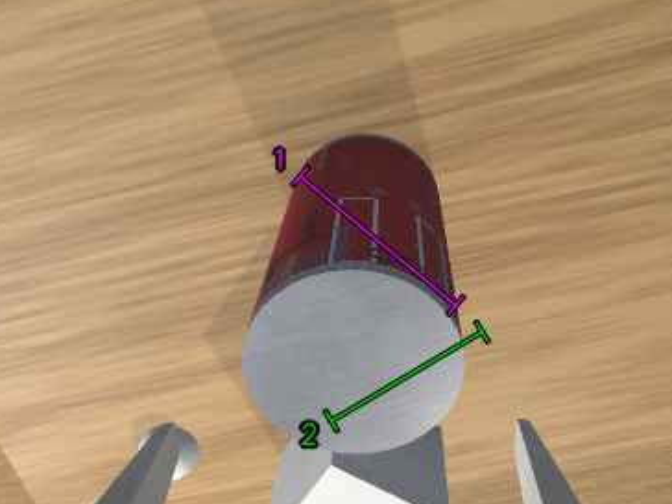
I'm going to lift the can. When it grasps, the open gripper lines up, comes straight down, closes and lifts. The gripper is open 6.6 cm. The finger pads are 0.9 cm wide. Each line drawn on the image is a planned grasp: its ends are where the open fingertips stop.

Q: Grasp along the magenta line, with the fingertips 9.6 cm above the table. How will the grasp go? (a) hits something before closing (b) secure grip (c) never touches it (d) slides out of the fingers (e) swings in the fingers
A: a
